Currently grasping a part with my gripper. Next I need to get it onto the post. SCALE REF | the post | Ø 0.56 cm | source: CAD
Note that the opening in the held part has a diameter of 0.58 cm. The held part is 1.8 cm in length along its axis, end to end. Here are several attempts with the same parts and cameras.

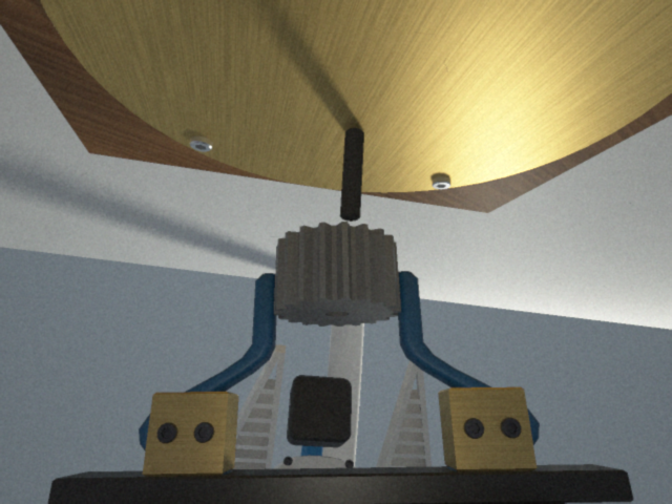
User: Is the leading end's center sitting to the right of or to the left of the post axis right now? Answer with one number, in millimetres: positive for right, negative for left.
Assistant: -3

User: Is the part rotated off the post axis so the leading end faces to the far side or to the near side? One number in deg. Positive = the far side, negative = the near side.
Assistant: 7

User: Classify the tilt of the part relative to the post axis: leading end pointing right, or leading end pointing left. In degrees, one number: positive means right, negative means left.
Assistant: -4
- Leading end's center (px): x=336, y=246

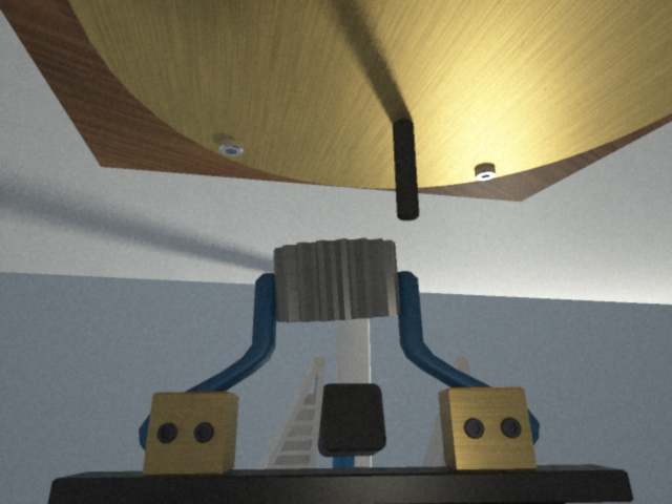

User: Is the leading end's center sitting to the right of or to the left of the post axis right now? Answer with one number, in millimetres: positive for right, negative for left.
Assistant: -19

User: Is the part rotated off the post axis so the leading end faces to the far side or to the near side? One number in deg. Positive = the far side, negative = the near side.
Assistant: -8

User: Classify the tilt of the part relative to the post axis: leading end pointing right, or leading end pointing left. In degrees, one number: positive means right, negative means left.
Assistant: -2
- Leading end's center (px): x=334, y=246

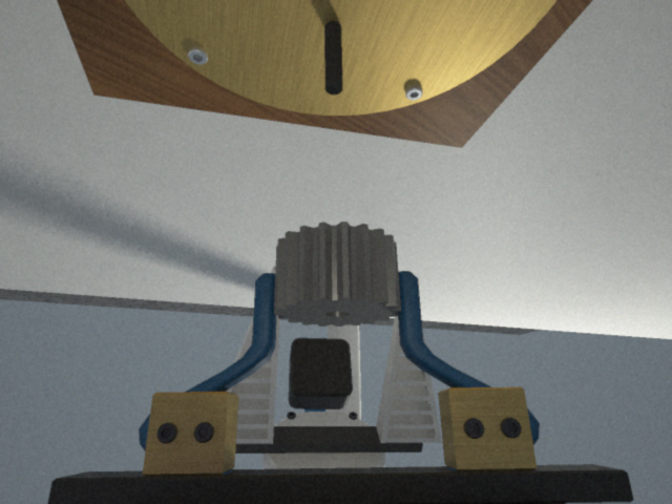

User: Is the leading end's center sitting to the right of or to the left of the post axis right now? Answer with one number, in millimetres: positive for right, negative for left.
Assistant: 0

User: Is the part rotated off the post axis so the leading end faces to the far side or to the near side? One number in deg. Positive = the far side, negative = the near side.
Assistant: 0

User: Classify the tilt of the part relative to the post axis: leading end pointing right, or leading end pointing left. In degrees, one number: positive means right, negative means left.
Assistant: 0
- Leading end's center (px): x=336, y=246

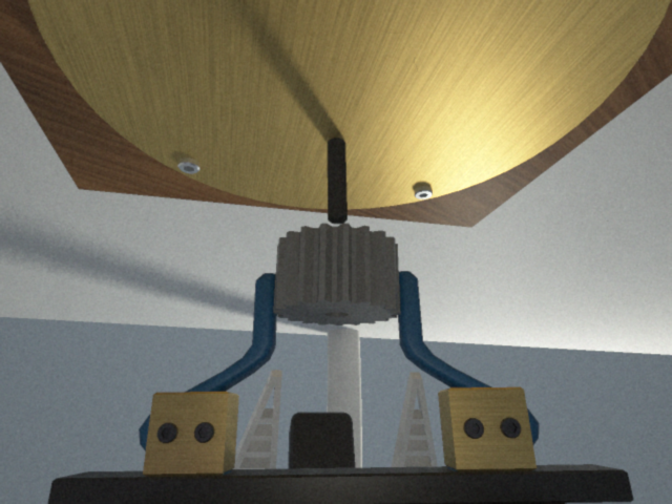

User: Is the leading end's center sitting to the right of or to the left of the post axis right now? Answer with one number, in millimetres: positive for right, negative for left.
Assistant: 0

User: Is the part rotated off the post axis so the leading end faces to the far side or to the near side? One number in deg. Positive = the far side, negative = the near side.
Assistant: -1

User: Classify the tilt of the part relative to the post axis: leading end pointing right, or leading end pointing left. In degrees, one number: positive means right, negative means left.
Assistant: 1
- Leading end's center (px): x=337, y=246

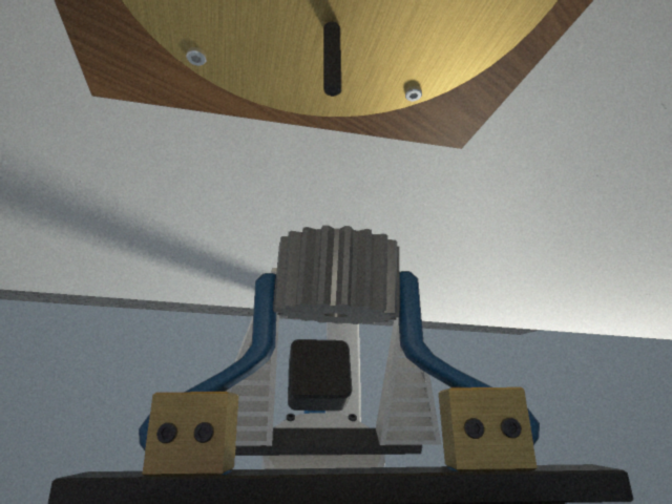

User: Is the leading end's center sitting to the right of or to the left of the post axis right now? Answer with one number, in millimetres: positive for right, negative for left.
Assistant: 1

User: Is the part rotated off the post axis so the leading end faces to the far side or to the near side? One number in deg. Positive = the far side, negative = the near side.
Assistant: -4

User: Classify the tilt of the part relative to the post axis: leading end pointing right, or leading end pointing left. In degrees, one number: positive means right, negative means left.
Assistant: 4
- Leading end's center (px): x=339, y=246

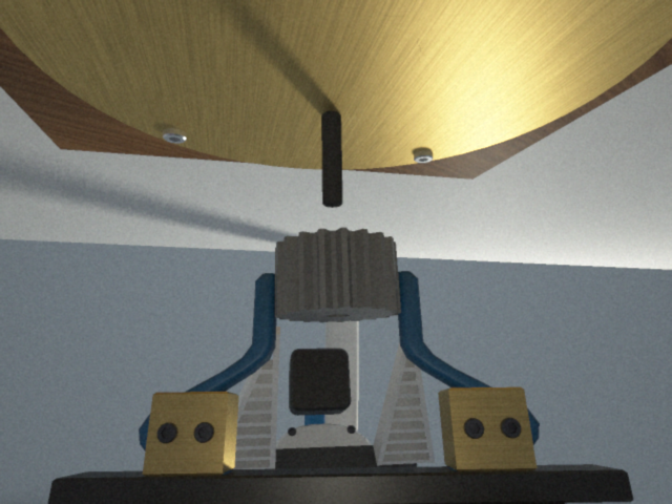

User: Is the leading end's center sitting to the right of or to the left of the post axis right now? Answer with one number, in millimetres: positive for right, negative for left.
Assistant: 1

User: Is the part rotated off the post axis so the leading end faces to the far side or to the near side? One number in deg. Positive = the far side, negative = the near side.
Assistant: 6

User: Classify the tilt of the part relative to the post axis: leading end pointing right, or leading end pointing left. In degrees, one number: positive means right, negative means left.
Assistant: -1
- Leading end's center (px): x=335, y=246

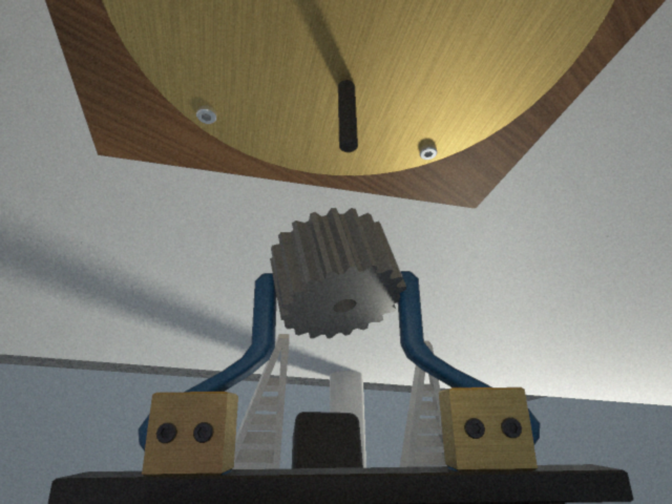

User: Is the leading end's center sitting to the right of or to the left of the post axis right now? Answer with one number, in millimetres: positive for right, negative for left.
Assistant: -6

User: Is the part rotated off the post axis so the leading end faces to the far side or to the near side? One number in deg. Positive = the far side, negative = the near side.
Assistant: 9

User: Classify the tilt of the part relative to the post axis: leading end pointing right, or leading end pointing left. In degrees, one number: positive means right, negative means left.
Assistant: -13
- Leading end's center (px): x=328, y=249
